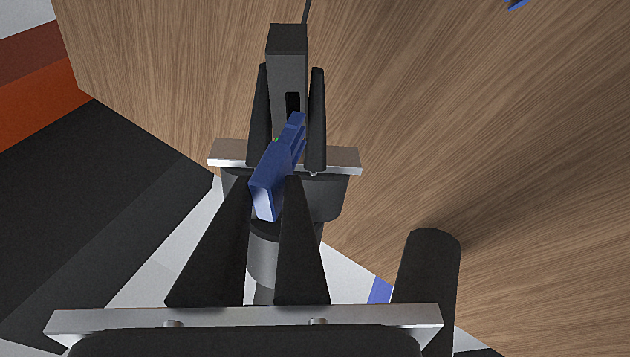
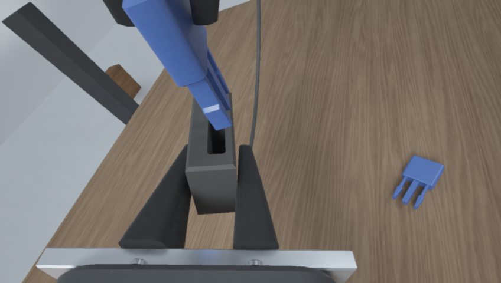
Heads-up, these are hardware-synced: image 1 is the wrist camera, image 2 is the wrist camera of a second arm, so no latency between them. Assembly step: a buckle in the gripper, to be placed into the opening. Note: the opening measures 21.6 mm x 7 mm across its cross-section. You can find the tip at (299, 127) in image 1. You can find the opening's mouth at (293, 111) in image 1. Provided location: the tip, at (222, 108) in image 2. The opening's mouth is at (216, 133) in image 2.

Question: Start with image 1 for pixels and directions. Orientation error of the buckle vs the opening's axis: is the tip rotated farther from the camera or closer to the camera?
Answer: Closer
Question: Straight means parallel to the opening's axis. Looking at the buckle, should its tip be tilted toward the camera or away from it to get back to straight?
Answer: away
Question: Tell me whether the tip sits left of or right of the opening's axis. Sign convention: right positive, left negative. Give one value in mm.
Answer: 3.4
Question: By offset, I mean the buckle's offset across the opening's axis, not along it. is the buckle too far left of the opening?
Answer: no
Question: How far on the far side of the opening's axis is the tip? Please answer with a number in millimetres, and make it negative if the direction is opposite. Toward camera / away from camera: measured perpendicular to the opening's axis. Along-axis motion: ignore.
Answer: 0.3
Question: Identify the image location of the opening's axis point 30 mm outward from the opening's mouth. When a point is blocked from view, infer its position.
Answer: (291, 151)
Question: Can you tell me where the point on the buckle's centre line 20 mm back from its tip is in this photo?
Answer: (284, 158)
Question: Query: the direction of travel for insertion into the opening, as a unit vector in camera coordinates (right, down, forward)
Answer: [-0.02, -0.72, 0.69]
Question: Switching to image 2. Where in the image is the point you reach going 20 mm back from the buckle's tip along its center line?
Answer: (198, 64)
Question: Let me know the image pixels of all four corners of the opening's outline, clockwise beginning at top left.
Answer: (208, 116), (224, 115), (225, 153), (206, 154)
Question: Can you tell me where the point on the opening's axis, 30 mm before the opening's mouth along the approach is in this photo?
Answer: (208, 65)
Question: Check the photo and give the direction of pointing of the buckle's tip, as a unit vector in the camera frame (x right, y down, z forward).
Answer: [0.29, 0.54, 0.79]
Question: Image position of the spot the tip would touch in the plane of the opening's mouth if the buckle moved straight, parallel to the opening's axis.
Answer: (224, 134)
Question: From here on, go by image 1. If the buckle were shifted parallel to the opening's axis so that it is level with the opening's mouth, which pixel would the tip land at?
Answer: (300, 112)
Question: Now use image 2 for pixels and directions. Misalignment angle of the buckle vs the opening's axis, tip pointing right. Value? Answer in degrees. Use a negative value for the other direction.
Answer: 19
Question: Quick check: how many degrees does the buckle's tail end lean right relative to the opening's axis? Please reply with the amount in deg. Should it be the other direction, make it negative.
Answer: -19
